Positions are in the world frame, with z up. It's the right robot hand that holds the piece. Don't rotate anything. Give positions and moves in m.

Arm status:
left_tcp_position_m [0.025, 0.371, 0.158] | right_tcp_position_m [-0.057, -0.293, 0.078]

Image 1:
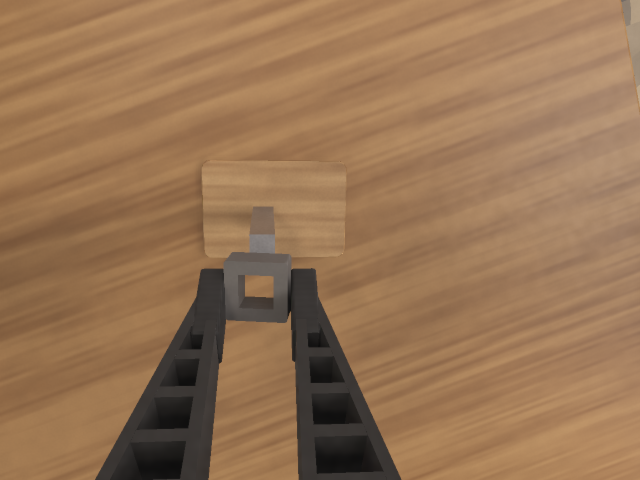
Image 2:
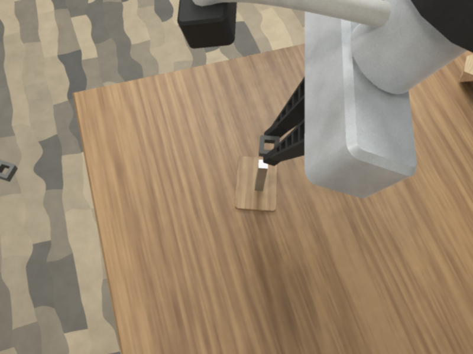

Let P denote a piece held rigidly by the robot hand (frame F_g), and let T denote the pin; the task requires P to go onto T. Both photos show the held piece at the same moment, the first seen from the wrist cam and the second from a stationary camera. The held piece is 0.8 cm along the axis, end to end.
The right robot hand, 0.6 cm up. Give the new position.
[-0.057, -0.293, 0.084]
